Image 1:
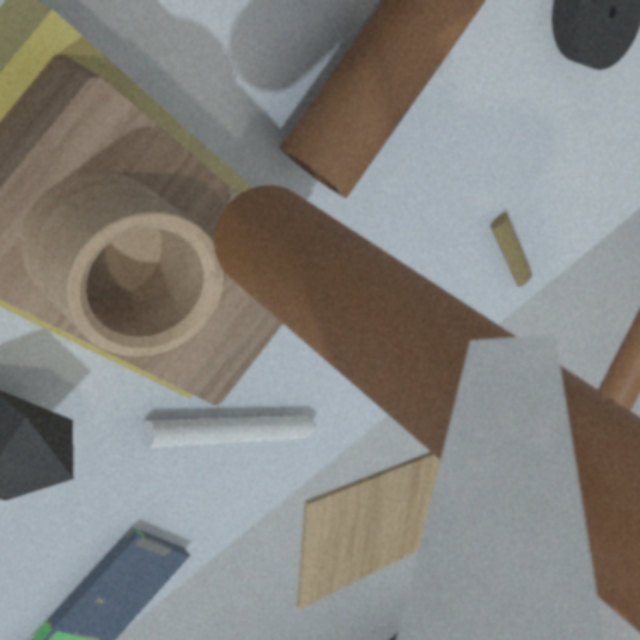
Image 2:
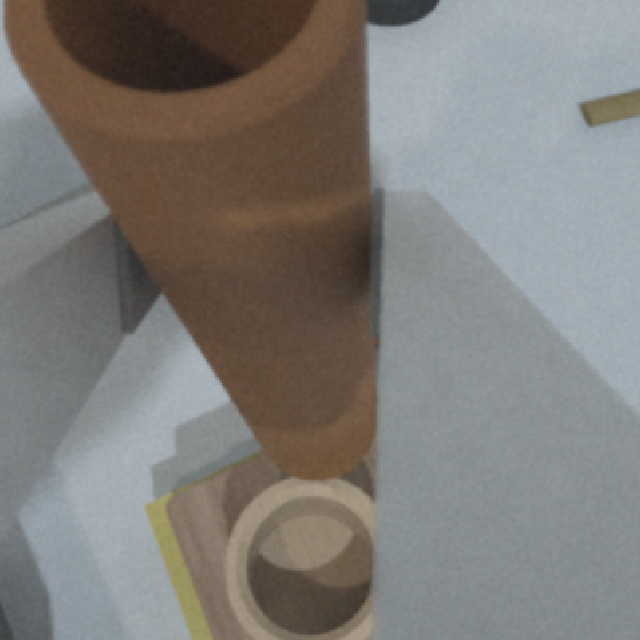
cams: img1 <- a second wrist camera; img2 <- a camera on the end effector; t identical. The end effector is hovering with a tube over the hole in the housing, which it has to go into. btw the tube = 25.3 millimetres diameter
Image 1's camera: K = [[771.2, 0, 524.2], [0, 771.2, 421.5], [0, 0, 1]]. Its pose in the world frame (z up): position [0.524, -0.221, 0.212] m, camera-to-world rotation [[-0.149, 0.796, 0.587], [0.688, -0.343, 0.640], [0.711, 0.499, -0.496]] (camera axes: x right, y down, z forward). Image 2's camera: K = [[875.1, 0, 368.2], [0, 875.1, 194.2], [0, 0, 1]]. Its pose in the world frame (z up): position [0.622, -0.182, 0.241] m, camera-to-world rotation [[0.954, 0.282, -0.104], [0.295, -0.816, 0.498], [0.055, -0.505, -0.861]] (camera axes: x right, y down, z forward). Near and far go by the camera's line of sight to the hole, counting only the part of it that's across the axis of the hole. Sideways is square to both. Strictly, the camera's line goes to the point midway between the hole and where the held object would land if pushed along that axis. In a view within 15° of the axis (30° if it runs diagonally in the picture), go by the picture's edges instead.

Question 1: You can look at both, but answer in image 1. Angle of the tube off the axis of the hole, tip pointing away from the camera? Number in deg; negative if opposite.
+5.2
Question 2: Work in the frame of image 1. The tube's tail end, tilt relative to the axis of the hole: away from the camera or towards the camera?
towards
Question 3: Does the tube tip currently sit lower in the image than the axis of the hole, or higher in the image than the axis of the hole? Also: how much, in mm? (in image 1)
24.9 mm higher
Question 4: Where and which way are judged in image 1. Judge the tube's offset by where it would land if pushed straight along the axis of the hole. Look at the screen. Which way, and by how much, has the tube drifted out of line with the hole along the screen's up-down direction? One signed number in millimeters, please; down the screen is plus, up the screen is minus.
-24.9 mm
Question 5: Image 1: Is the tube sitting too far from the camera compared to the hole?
Yes
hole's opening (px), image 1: [152, 287]
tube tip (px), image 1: [267, 238]
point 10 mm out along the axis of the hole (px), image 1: [174, 307]
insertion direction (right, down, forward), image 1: [-0.71, -0.50, 0.50]
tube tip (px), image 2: [317, 419]
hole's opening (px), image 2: [311, 561]
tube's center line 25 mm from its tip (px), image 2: [308, 389]
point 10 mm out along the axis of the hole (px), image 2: [311, 554]
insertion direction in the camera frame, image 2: [-0.06, 0.51, 0.86]
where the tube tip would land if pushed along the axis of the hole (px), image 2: [317, 424]
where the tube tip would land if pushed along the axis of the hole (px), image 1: [258, 232]
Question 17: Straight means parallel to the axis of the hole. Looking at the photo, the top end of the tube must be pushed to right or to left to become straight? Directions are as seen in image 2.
right
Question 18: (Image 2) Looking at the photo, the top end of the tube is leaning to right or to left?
left
